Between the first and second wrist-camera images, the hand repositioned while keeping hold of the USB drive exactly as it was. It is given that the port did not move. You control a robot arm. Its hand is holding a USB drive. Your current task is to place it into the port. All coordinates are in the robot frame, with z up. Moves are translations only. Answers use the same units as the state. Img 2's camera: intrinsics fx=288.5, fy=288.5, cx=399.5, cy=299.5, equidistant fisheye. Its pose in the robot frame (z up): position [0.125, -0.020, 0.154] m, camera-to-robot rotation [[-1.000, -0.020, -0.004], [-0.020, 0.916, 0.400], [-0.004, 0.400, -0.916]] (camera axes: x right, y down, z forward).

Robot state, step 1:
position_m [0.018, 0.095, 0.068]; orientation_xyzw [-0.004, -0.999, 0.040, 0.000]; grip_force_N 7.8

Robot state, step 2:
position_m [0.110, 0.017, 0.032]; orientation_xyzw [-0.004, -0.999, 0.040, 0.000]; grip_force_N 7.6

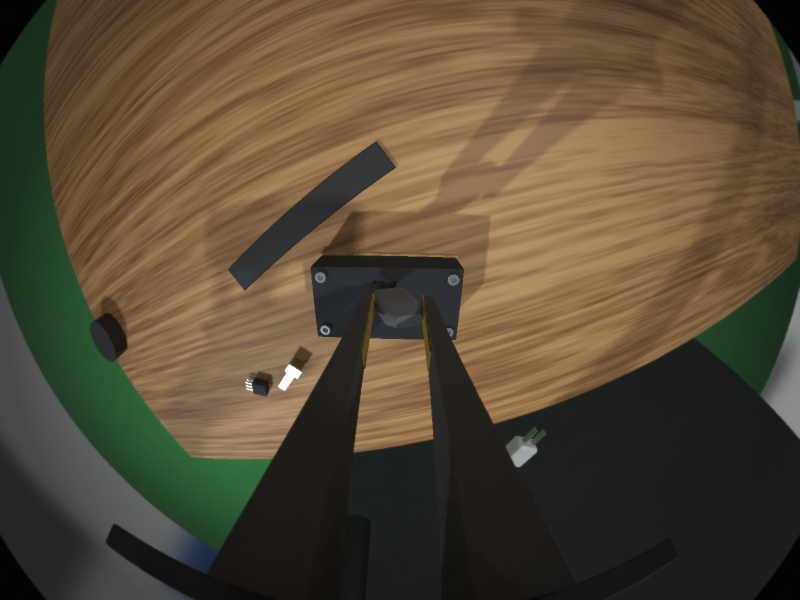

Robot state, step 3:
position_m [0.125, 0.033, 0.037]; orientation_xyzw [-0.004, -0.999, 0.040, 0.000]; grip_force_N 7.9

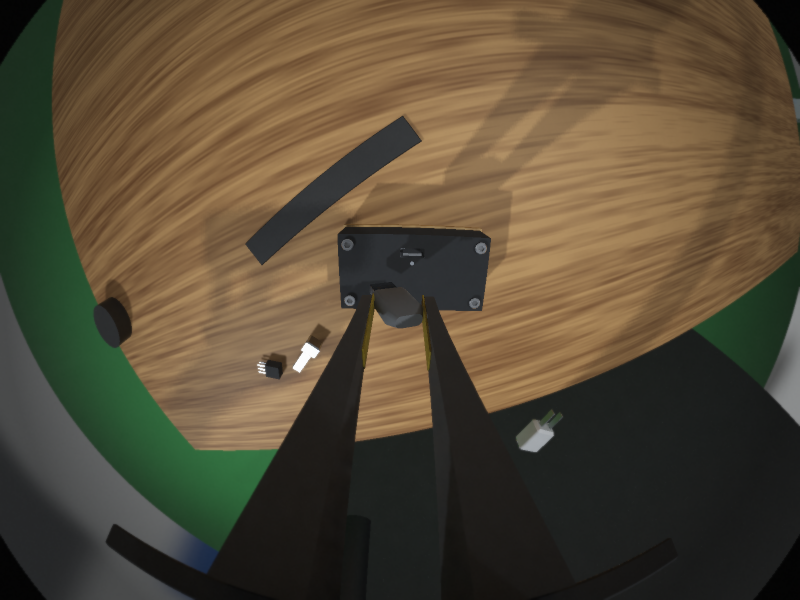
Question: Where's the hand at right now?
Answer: [0.125, 0.033, 0.037]
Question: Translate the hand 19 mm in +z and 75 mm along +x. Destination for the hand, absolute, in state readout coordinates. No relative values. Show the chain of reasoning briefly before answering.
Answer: Now at [0.125, 0.033, 0.037]
Move by [0.075, 0.000, 0.019]
x: 0.125 + 0.075 = 0.200
y: 0.033 + 0.000 = 0.033
z: 0.037 + 0.019 = 0.056
So: [0.200, 0.033, 0.056]
